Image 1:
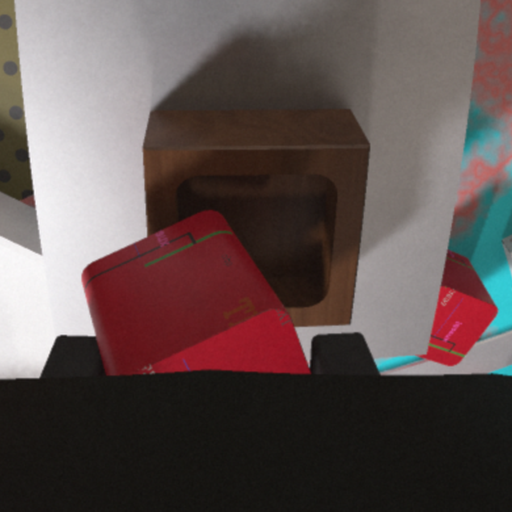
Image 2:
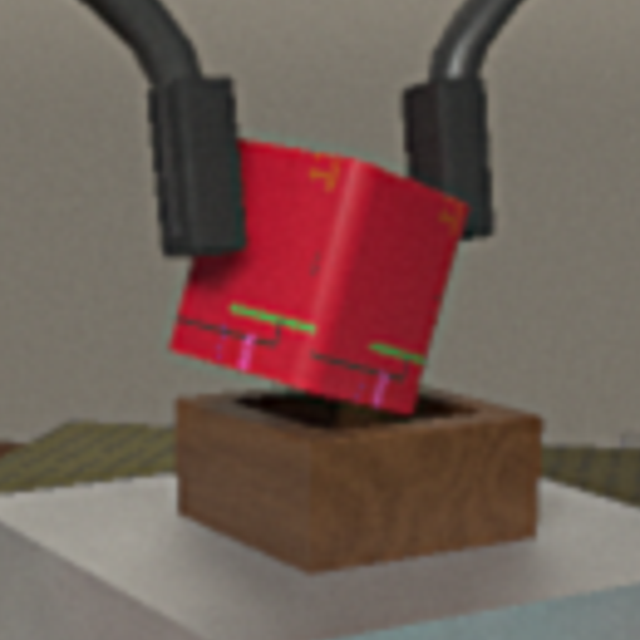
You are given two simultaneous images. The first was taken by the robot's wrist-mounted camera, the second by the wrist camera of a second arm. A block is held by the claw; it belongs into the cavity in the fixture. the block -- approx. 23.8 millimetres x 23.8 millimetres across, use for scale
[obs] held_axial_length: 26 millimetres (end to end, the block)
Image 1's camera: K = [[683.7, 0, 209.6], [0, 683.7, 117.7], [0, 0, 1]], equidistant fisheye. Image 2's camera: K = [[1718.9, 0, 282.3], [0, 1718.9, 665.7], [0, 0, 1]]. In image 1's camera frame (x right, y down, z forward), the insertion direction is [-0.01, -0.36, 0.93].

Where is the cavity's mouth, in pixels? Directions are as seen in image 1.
[255, 245]
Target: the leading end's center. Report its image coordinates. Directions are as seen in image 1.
[173, 293]
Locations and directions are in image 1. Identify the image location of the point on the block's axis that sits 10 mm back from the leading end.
[191, 331]
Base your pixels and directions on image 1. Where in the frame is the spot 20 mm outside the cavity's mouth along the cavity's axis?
[264, 322]
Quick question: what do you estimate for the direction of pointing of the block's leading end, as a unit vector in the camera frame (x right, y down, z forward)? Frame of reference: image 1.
[-0.30, -0.35, 0.89]
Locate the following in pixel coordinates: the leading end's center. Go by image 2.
[290, 383]
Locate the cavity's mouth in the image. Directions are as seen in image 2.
[354, 405]
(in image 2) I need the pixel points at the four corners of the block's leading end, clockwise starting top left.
[157, 347], [277, 377], [421, 418], [305, 390]
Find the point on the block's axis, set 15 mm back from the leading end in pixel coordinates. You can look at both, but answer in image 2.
[322, 261]
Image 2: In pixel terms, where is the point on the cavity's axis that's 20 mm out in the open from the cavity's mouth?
[357, 248]
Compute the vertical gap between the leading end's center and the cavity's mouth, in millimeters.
4.9
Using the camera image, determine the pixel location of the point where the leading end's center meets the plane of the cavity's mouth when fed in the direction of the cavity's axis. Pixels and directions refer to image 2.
[290, 422]
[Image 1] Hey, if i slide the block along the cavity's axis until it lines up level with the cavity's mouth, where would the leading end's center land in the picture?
[174, 276]
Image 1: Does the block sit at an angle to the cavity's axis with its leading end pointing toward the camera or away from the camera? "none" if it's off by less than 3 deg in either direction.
none
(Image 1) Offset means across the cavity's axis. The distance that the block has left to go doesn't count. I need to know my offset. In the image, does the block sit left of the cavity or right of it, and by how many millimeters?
Left of it, 13.2 mm
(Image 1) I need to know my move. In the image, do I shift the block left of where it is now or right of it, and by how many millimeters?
Right of it, 13.2 mm
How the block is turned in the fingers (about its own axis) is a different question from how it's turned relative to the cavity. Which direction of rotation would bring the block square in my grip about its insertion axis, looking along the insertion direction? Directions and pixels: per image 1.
Clockwise
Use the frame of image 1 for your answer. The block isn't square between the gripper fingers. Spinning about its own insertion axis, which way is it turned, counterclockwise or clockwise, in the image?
counterclockwise
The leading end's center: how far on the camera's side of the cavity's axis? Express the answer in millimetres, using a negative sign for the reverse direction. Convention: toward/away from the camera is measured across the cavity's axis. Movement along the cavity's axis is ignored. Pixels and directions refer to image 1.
-5.5
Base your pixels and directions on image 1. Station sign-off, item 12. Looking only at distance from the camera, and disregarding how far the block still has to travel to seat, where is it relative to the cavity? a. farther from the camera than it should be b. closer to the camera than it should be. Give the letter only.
a
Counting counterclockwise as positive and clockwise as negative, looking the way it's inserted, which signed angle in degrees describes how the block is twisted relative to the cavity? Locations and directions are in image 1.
19°
